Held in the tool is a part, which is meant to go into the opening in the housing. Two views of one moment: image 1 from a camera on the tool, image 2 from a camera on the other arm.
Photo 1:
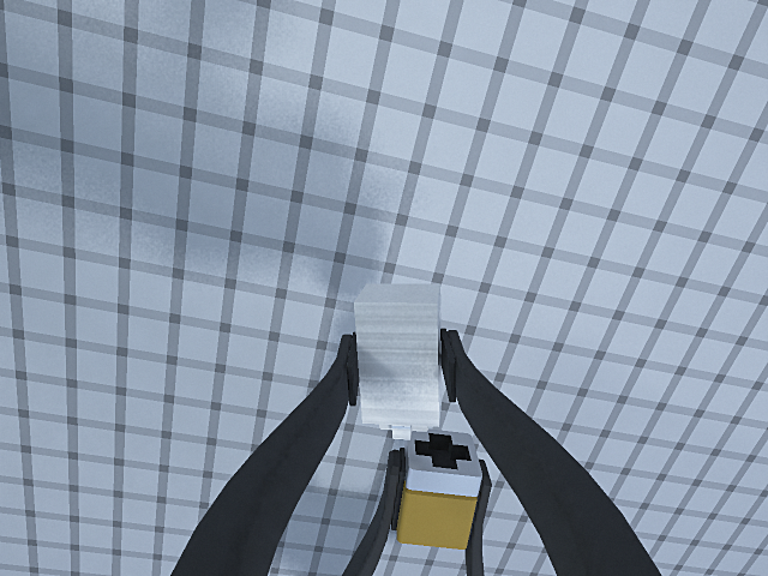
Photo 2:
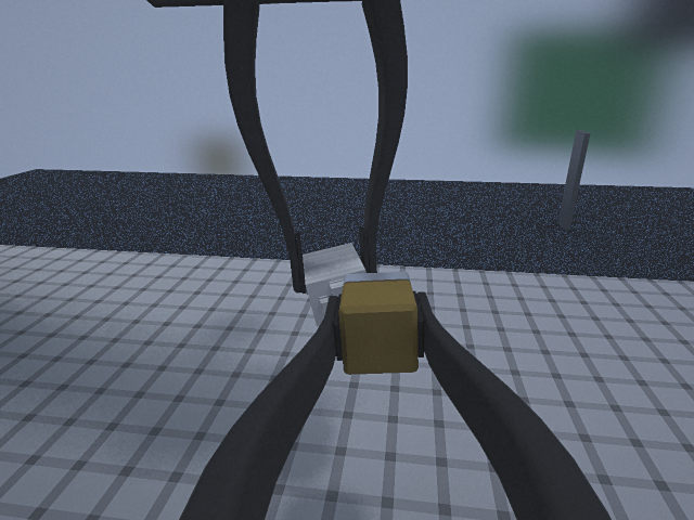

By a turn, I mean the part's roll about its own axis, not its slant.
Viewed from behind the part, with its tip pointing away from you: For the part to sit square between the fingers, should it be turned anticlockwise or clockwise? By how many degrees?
Anticlockwise, 8.4 degrees
